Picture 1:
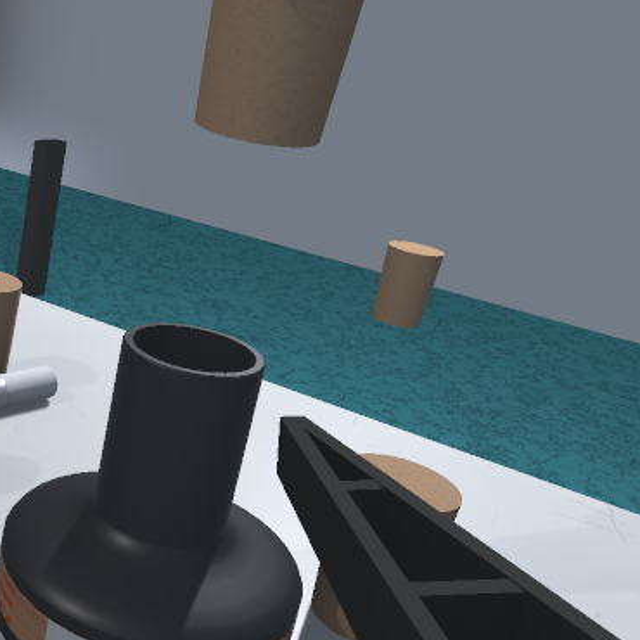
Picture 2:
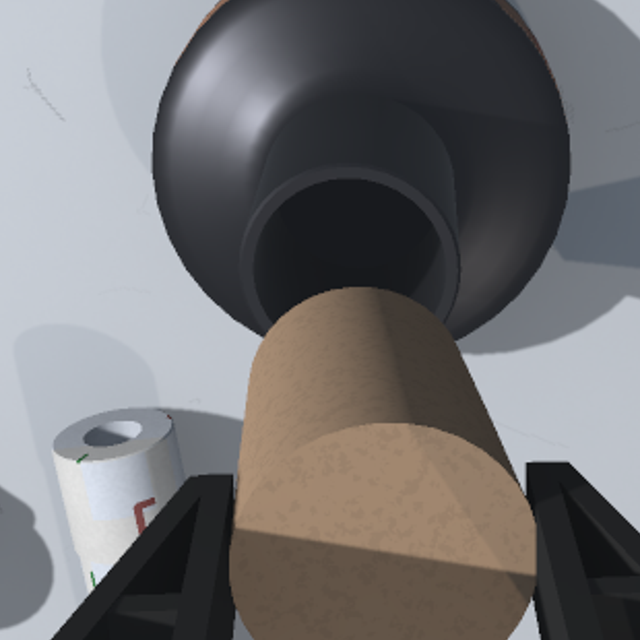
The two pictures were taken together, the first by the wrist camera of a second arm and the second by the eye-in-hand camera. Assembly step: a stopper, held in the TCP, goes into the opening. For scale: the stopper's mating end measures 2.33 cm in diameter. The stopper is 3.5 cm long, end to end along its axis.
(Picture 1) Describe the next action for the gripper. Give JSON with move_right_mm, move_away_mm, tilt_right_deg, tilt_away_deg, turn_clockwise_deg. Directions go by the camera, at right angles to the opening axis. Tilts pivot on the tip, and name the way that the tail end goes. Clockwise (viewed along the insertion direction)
{"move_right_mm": -2.7, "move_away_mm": 2.2, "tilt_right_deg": -1, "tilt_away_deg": 5, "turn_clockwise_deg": 0}
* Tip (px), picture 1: (256, 130)
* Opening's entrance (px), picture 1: (194, 347)
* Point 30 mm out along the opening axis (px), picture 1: (226, 194)
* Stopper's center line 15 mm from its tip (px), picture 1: (277, 40)
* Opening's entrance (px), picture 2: (349, 271)
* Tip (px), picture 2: (357, 389)
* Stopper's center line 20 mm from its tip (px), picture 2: (371, 479)
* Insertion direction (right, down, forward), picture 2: [0.03, -0.37, 0.93]
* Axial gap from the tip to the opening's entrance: 42.3 mm
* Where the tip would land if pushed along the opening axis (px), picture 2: (368, 251)
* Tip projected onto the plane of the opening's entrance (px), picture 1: (207, 354)

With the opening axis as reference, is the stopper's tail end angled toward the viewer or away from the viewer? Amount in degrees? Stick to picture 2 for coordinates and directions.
Toward, 1°
